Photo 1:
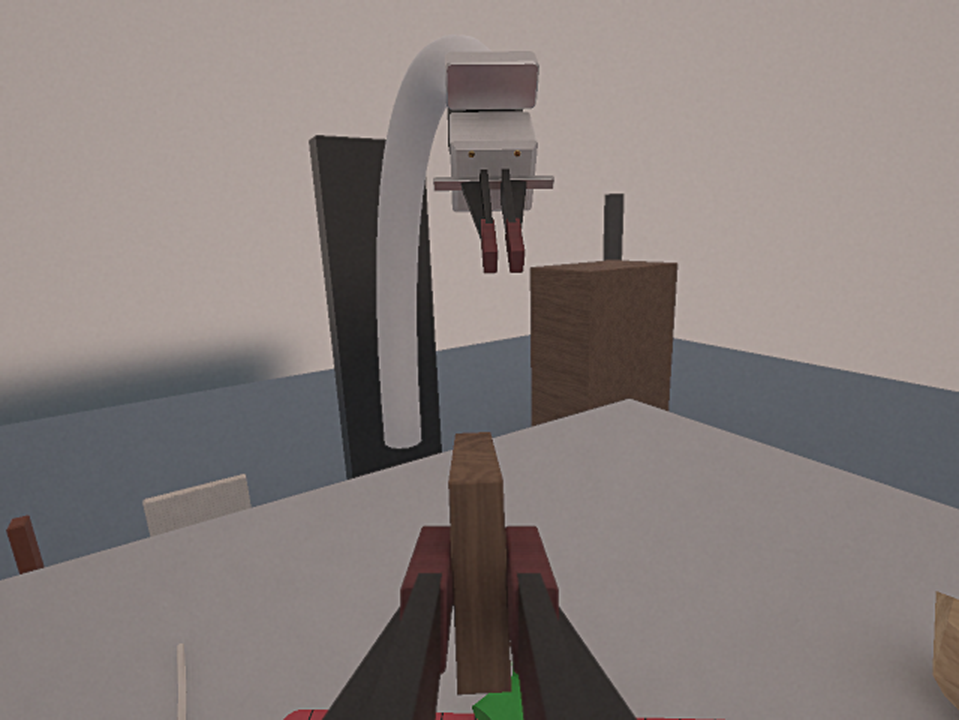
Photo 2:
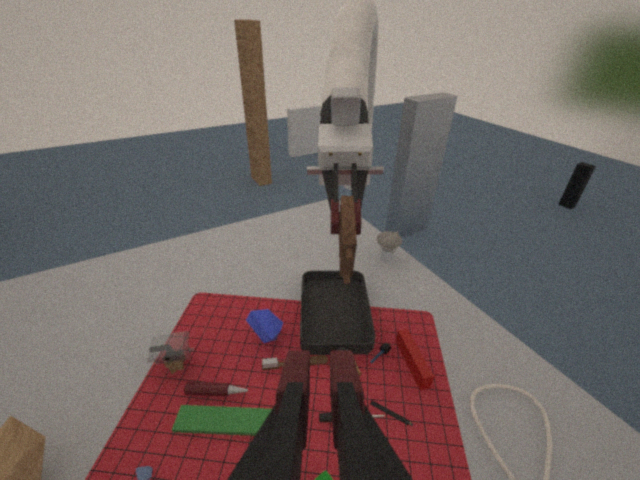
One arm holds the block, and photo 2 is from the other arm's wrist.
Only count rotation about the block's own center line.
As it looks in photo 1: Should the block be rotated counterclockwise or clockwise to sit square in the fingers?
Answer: Clockwise
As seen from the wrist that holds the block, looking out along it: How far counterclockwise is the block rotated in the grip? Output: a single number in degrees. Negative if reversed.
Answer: +2
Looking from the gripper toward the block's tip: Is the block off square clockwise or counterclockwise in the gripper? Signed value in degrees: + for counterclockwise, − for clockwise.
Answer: +2
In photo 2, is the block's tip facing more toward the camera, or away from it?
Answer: Toward
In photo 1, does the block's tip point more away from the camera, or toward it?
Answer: Away
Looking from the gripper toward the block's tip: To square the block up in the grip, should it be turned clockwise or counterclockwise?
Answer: Clockwise
